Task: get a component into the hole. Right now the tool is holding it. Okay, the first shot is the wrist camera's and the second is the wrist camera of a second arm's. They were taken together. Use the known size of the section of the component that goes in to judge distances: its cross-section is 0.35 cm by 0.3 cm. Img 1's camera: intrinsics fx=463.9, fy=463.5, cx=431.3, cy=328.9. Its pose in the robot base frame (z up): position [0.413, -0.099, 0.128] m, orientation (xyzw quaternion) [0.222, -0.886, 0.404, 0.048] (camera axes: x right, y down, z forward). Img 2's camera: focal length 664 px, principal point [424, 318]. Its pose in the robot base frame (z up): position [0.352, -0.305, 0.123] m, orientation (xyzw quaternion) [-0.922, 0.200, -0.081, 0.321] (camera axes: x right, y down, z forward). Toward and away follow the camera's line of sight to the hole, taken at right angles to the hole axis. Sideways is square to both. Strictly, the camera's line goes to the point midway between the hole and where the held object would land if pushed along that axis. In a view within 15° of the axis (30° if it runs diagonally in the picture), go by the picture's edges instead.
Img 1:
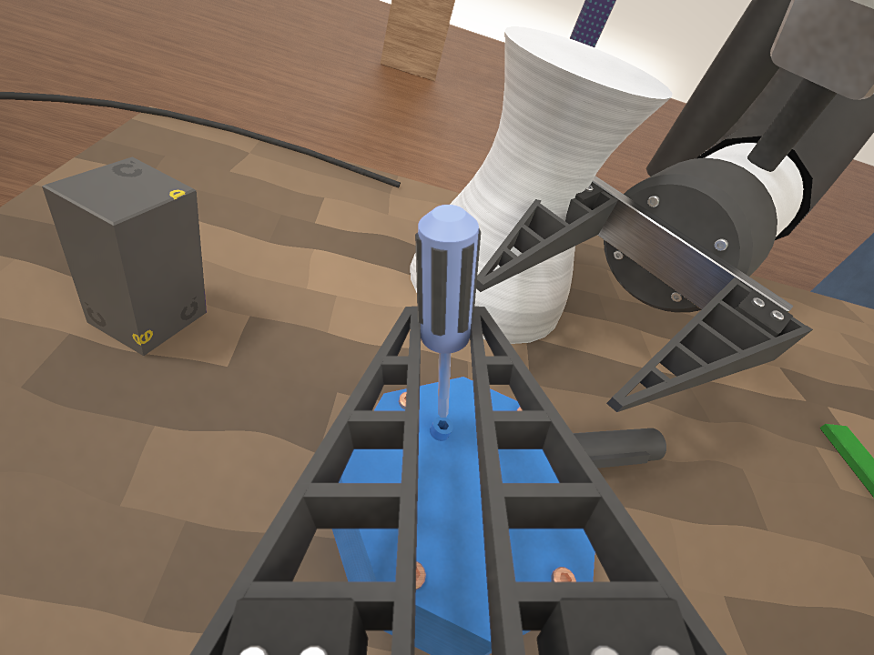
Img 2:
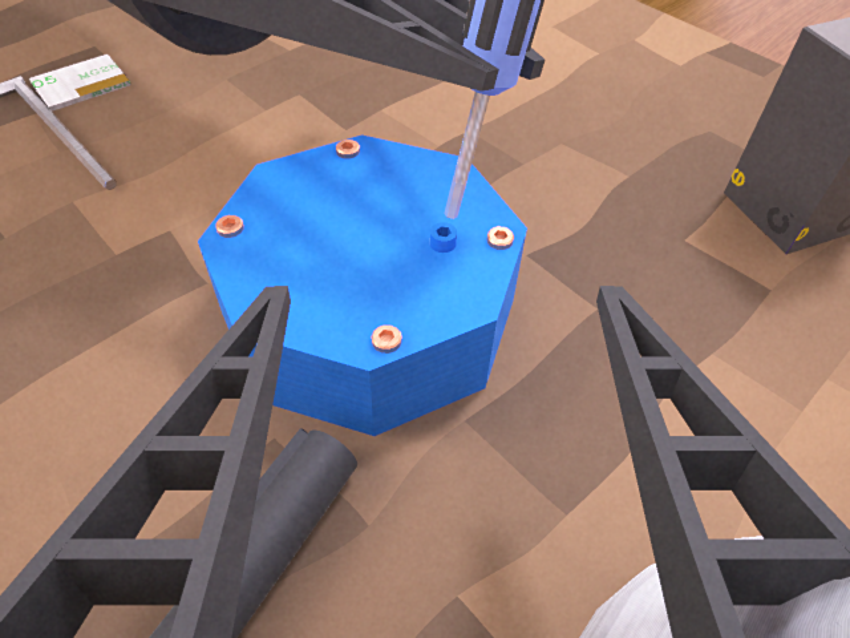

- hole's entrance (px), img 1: [443, 425]
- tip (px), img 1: [443, 414]
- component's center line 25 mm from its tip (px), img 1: [444, 362]
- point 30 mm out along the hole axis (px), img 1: [472, 367]
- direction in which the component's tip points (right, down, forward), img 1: [0.00, 0.72, 0.70]
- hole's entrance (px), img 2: [443, 231]
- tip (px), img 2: [450, 215]
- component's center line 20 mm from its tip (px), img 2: [469, 142]
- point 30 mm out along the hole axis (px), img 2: [449, 132]
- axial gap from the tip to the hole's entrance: 4.9 mm
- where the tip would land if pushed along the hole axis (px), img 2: [449, 230]
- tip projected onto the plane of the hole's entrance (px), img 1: [438, 422]

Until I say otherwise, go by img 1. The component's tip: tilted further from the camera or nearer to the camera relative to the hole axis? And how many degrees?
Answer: 6° further

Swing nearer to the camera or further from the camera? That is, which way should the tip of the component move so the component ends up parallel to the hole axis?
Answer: nearer

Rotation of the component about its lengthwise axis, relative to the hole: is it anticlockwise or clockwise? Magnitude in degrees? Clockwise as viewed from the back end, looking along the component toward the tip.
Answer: Unclear from this view: probably between 25° clockwise and 4° anticlockwise. A closer look or another angle would help.

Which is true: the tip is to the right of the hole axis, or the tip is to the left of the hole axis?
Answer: left

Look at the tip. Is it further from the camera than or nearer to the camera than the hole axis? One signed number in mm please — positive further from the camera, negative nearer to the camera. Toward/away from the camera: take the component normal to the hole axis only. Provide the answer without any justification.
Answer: 0.1

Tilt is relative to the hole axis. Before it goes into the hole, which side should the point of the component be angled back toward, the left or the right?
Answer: It should be angled back toward the left.

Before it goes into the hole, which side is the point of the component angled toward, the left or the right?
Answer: It's angled toward the right.
